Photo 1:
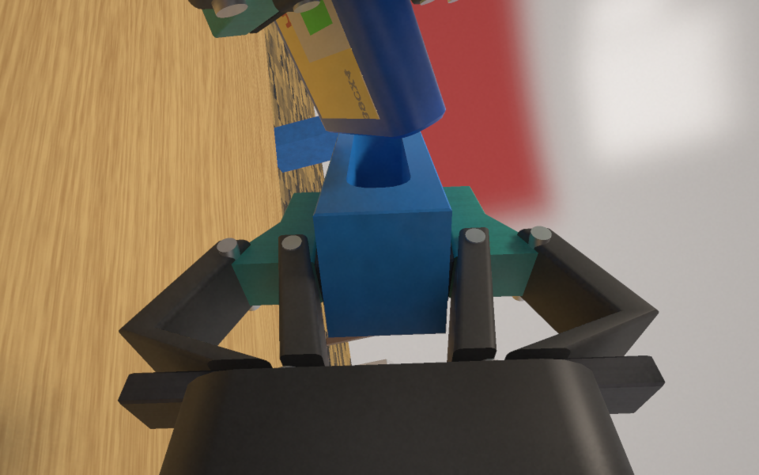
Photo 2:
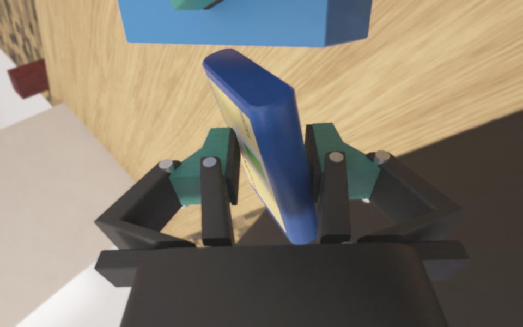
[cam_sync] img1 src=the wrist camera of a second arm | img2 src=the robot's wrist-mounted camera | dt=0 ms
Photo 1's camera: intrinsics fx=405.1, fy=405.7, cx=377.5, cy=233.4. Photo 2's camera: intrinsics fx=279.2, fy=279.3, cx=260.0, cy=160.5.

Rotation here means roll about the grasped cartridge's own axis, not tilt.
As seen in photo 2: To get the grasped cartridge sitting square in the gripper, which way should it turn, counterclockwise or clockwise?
clockwise

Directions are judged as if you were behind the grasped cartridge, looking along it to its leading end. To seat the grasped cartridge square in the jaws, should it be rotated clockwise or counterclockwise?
counterclockwise

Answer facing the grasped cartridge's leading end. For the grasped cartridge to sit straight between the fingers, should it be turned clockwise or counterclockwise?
clockwise
